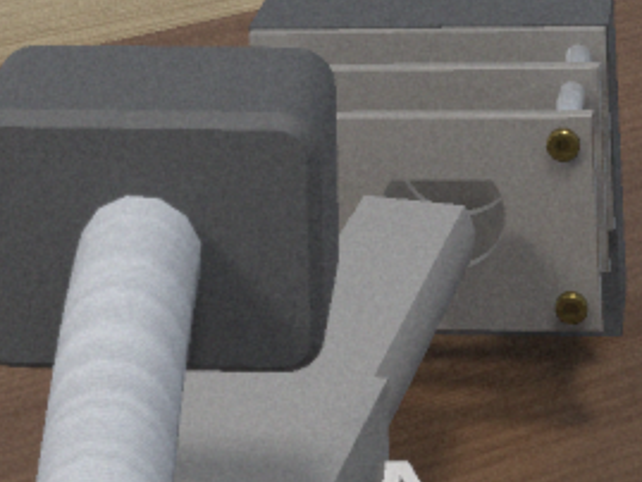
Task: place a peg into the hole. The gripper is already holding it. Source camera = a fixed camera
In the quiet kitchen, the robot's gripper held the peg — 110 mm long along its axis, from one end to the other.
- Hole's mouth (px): (443, 213)
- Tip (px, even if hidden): (415, 231)
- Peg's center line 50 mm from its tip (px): (338, 368)
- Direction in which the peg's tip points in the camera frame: [0.26, -0.26, 0.93]
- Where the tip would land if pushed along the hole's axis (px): (422, 206)

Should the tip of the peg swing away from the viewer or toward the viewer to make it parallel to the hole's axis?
Away

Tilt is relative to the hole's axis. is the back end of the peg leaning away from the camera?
yes

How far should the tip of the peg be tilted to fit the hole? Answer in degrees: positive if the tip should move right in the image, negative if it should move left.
-6°

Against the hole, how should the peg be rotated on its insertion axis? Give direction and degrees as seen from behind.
Anticlockwise 3°

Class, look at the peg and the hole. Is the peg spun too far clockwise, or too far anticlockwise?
clockwise

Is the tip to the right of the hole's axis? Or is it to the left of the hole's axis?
Left

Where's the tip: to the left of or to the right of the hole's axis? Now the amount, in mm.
Left, 4.0 mm
